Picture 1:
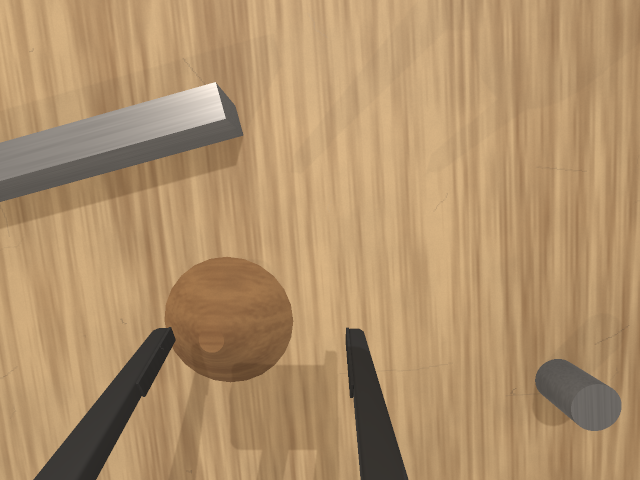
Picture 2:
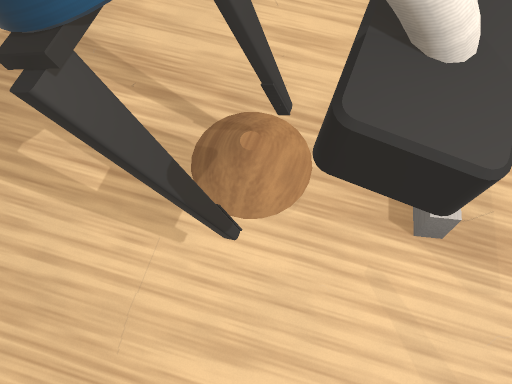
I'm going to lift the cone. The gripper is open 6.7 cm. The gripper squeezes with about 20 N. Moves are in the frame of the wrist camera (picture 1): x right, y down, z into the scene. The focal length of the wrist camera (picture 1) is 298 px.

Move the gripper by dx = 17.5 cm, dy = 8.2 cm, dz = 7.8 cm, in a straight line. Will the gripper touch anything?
Yes.
